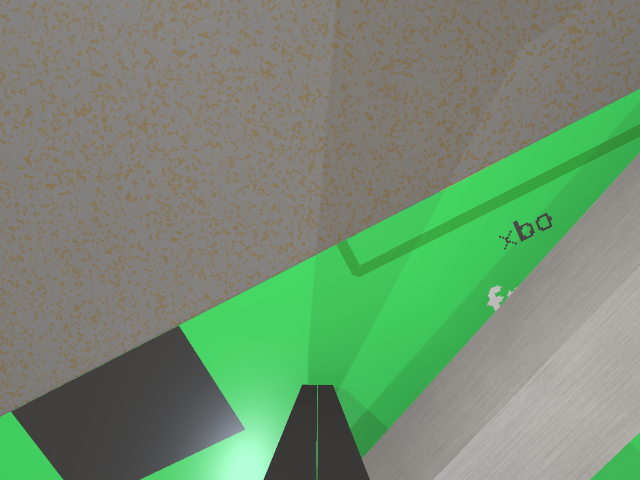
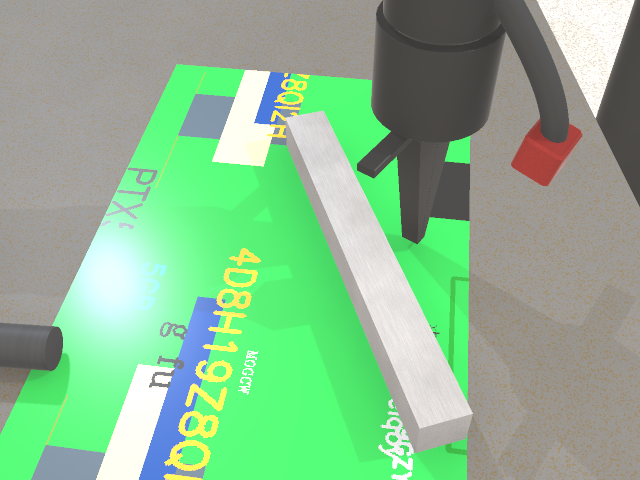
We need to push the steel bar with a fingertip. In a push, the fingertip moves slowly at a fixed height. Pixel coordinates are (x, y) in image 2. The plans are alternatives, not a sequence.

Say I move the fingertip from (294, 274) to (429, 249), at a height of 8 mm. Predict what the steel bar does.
It slides, and turns counterclockwise by about 25° (seen from above).

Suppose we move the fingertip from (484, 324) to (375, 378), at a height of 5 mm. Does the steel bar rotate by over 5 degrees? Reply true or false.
true

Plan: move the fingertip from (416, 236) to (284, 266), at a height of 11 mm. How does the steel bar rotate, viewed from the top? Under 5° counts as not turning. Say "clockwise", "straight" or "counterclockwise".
counterclockwise

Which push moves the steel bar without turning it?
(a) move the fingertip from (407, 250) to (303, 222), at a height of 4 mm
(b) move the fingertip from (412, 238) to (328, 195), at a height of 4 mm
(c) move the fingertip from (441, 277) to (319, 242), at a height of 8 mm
(c)

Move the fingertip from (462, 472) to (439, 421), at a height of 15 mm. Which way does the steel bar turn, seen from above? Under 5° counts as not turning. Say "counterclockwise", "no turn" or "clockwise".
no turn
